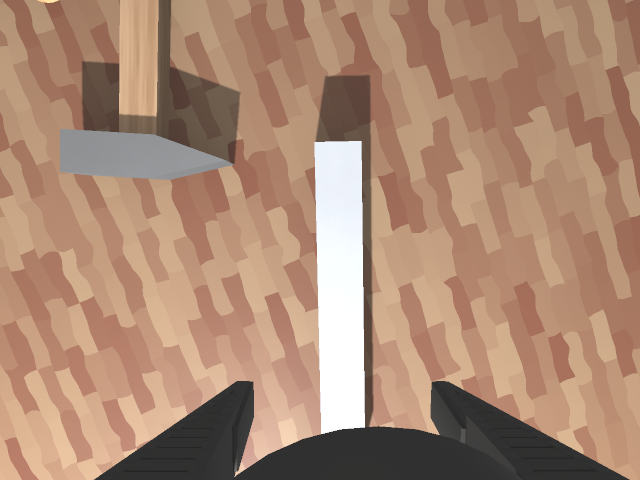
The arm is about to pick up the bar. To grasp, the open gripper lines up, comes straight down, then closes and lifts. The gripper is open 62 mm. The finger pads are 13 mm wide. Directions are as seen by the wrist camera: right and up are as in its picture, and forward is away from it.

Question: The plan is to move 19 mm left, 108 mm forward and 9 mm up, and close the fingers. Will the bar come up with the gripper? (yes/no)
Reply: no
